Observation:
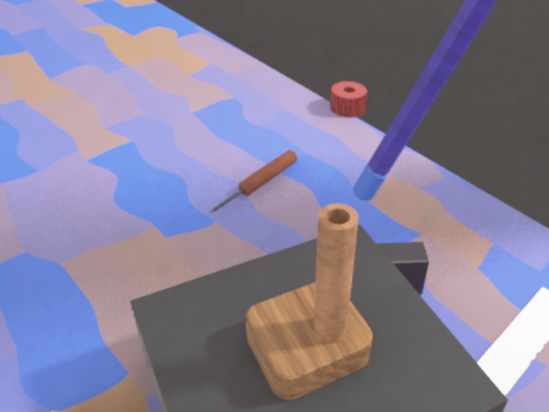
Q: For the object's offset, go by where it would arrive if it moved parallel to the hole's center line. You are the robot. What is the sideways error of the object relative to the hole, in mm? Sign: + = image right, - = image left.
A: +7 mm

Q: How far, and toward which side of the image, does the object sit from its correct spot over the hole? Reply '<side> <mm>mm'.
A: right 7mm

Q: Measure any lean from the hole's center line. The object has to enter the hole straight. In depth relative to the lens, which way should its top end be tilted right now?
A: Toward the lens

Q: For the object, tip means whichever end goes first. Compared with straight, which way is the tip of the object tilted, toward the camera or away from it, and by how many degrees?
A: Toward the camera, 2°

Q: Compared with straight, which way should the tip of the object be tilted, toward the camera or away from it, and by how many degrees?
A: Away from the camera, 2°

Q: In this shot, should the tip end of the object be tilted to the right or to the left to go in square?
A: It should be tilted to the right.

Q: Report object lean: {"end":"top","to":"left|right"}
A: {"end":"top","to":"right"}

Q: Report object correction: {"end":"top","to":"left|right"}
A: {"end":"top","to":"left"}
